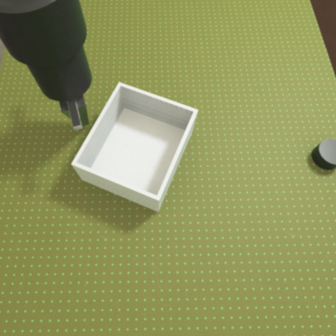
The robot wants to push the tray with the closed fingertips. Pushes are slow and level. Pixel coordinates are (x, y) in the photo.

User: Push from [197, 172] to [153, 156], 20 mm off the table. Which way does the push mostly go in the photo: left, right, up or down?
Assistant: left

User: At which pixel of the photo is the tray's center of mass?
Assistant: [138, 148]

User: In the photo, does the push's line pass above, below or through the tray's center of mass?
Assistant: Through it

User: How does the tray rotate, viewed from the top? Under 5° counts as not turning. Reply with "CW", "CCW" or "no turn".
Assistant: no turn
